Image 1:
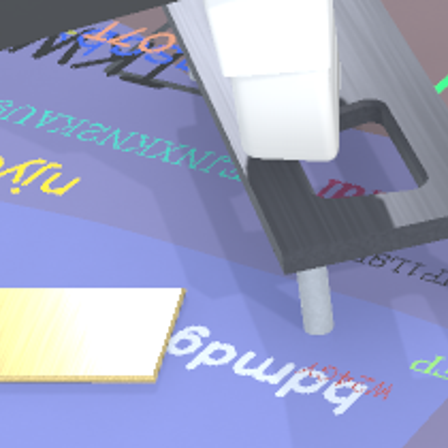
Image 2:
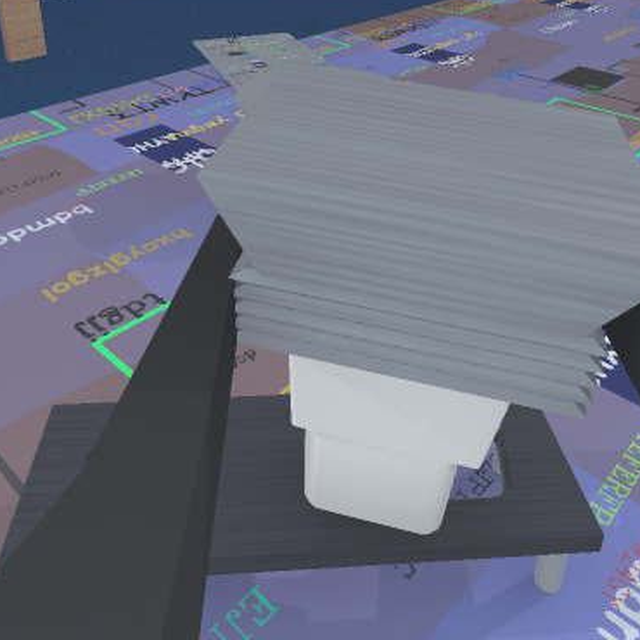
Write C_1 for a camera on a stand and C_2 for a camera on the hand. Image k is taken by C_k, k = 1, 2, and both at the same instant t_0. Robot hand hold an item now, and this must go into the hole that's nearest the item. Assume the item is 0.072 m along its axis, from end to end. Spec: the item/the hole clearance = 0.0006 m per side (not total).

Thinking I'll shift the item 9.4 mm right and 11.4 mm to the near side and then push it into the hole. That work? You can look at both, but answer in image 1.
No. Tilt the item's tail end 5 degrees to the far side, pivoting on its lower end. Twist it 16 degrees counterclockwise, as seen from its tail end. Then make that move, and slide it straight in.
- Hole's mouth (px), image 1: (351, 150)
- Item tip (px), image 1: (292, 115)
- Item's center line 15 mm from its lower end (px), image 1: (282, 42)
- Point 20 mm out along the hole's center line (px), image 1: (339, 45)
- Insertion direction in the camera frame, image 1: [0.08, 0.78, 0.62]
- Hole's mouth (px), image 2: (432, 458)
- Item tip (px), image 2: (374, 484)
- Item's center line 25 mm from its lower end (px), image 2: (393, 383)
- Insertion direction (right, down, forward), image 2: [-0.01, 0.92, 0.40]
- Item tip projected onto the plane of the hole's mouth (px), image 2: (374, 491)
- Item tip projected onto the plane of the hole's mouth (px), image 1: (293, 124)
